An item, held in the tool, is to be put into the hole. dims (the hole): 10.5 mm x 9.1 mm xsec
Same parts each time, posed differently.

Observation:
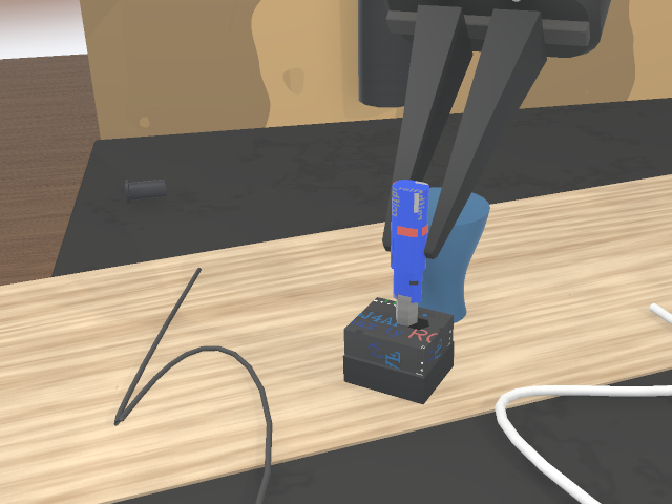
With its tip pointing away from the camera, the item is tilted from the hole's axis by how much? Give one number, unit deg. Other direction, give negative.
+1

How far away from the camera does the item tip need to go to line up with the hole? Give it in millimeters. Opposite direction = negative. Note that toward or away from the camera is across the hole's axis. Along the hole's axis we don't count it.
-2

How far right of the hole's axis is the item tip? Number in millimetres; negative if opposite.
-5

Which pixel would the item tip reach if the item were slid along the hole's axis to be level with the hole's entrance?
(406, 321)

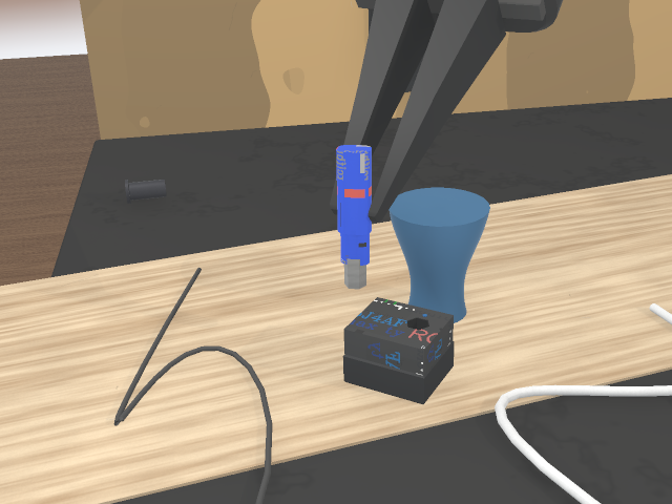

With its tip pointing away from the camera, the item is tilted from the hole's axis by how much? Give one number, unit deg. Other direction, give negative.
-3

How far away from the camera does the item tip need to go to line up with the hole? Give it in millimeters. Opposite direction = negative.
-18

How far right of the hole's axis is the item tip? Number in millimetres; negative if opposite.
-28

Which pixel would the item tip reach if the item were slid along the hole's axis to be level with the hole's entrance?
(355, 304)

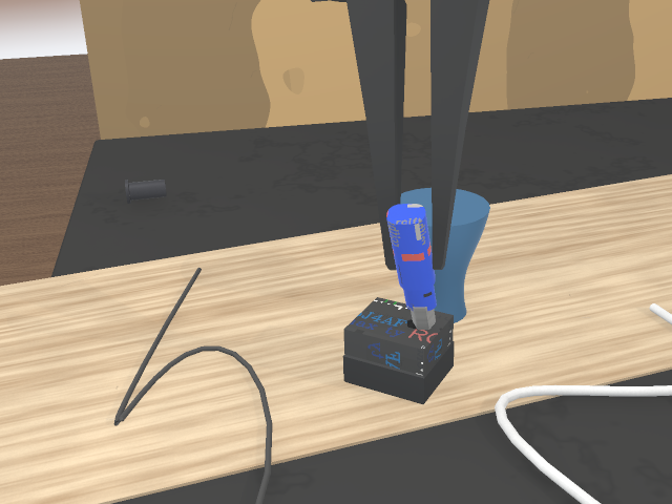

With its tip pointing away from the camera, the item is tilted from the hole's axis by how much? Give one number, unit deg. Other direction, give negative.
+19

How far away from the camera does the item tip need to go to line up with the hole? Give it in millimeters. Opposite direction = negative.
+2

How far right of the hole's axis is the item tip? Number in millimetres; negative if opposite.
+3

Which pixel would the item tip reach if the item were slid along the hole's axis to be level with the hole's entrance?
(424, 326)

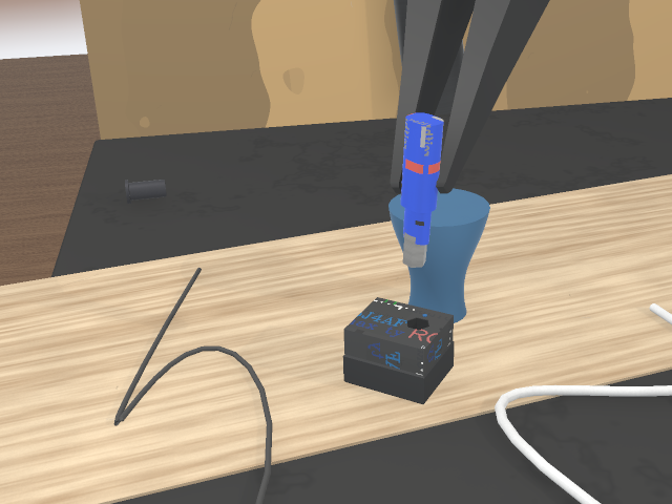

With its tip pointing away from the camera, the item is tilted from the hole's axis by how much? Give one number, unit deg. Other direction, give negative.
+3

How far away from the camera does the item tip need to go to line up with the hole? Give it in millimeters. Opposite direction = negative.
0

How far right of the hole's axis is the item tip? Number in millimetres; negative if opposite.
-2

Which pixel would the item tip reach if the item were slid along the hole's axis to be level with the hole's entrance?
(413, 323)

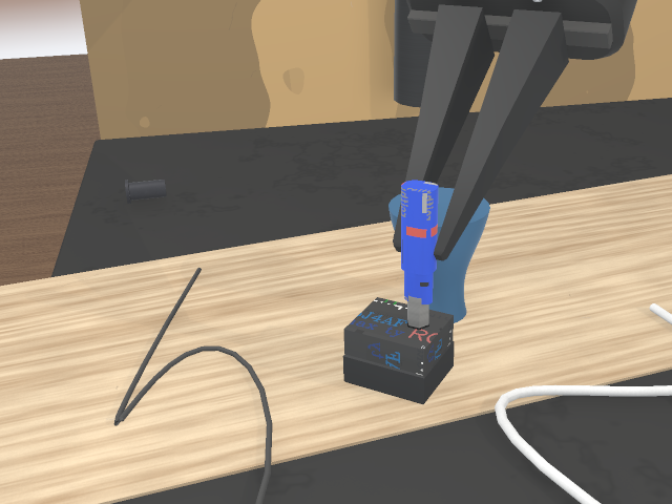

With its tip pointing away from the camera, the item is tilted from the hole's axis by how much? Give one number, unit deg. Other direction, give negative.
0

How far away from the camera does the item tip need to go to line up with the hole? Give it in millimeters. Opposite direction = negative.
0

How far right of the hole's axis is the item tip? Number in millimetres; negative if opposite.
0

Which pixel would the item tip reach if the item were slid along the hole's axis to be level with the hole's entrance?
(418, 323)

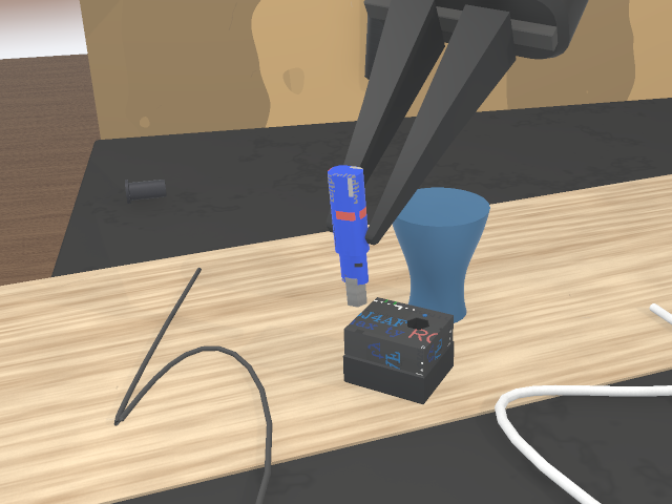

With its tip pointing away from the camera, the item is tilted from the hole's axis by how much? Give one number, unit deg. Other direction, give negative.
+2

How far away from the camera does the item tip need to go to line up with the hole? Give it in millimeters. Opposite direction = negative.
-14

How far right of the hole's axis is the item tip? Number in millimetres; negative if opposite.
-27

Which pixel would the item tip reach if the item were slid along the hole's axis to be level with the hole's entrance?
(357, 307)

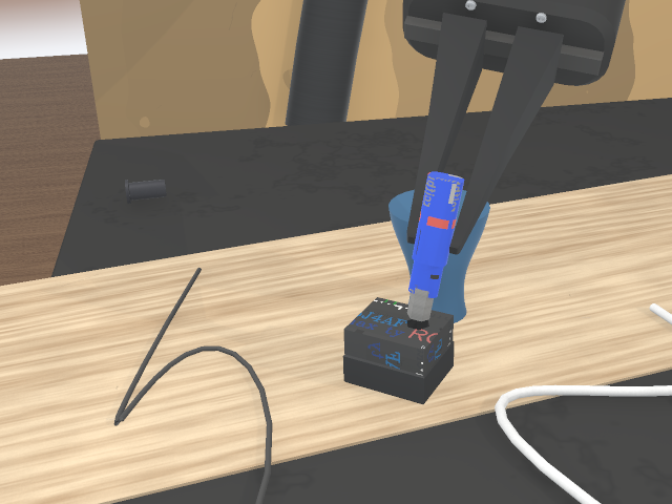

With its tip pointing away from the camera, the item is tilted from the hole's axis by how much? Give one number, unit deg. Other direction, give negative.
-5

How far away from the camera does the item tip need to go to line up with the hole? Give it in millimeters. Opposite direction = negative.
0

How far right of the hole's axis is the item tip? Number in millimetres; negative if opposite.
0

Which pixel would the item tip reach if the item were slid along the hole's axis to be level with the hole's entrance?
(418, 323)

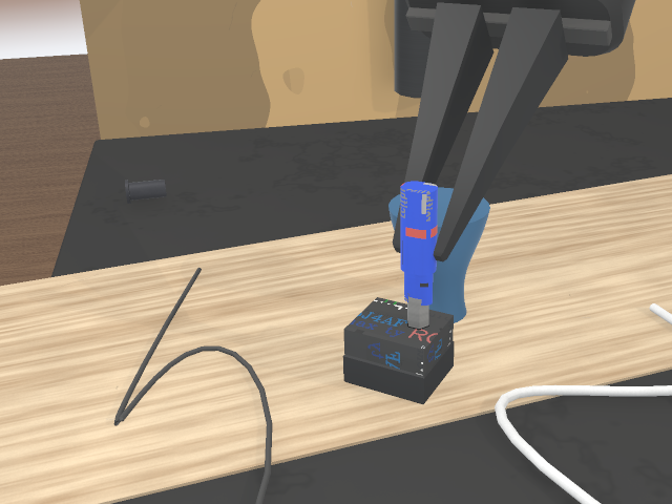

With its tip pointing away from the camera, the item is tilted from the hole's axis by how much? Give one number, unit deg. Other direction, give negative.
0

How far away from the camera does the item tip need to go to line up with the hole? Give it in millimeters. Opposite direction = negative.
0

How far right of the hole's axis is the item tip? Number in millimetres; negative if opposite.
0

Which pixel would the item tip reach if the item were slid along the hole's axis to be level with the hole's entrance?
(418, 323)
